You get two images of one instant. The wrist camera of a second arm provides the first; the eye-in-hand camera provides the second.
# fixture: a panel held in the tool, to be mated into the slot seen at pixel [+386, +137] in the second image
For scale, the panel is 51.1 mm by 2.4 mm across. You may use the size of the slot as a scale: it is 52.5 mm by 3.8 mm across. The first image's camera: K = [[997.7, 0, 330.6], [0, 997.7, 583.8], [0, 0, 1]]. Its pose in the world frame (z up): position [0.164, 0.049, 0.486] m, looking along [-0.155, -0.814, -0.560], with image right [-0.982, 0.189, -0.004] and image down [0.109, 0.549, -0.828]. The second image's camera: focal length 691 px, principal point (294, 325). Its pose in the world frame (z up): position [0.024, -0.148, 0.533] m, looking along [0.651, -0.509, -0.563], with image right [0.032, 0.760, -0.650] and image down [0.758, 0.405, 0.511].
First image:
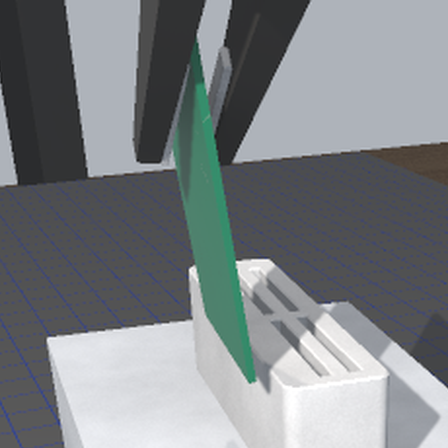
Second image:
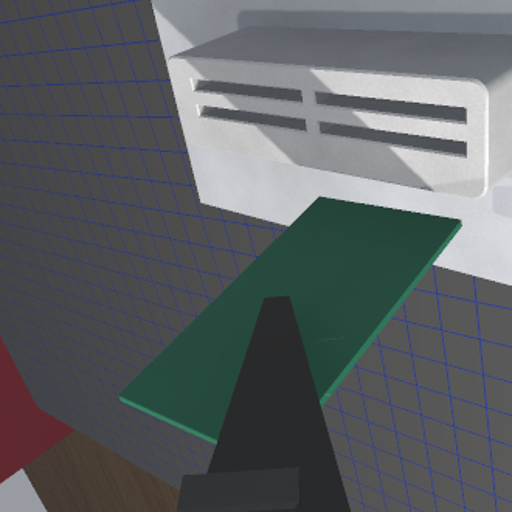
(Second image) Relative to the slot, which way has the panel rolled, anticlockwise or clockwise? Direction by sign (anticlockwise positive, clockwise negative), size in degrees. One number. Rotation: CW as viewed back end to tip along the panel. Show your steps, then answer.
Across its tip, its midline runs from (320, 198) to (462, 222)
Matched to the slot, that would run from (320, 198) to (462, 222)
So it's rolled about 0°
Final answer: 0
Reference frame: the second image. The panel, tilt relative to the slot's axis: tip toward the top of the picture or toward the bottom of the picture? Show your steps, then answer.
Tip at (386, 210)
50 mm back along its center line: (297, 309)
If it were straight, that would be at (281, 286)
The difference has a component of 28.3 px toward the bottom of the picture
At about 3.63 px/mm, that's 28.3 / 3.63 = 7.8 mm
Its back end leans asin(7.8 / 50) = 9° that way, so its tip points toward the top of the picture
Final answer: up
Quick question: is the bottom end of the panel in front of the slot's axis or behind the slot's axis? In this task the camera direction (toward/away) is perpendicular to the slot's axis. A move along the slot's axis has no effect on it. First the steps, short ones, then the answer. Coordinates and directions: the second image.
The second image: tip at (386, 210), slot at (386, 137)
The first image: tip at (229, 347), slot at (299, 345)
Let g be the gap along the axis, d the offset away from the second image's camera, and s the offset downward in the second image
s ≈ 18.3 mm
In the second image it looks 10.7 mm out along the axis: 0.66 g + 0.75 d - 0.05 s = 10.7
In the first image it looks -0.2 mm out along the axis: 0.94 g + 0.21 d - 0.28 s = -0.2
Solving: g = 2.2 mm, d = 13.5 mm
Final answer: behind
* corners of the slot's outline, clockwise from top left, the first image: (269, 319), (280, 318), (332, 374), (320, 375)
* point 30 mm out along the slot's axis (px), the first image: (297, 249)
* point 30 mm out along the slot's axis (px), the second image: (322, 177)
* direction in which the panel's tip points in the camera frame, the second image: [0.56, -0.64, 0.53]
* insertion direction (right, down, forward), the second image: [0.65, -0.51, 0.56]
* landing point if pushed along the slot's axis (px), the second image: (390, 207)
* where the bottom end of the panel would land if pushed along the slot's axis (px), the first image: (230, 354)
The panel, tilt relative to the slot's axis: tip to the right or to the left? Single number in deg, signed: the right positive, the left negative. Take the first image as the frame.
6
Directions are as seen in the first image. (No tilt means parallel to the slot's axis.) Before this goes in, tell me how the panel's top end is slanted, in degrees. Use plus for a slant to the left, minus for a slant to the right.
+6°
